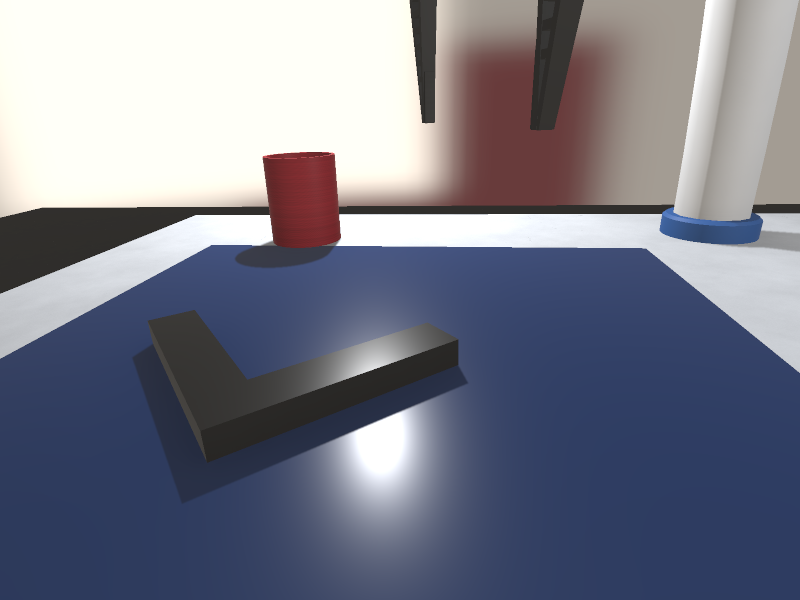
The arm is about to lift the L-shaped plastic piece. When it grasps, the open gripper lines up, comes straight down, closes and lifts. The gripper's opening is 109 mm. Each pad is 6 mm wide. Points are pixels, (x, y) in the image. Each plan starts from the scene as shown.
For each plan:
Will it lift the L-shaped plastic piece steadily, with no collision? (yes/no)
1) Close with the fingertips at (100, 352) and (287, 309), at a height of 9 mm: yes
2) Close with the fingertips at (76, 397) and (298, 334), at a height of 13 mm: yes
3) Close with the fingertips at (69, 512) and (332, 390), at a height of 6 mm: no
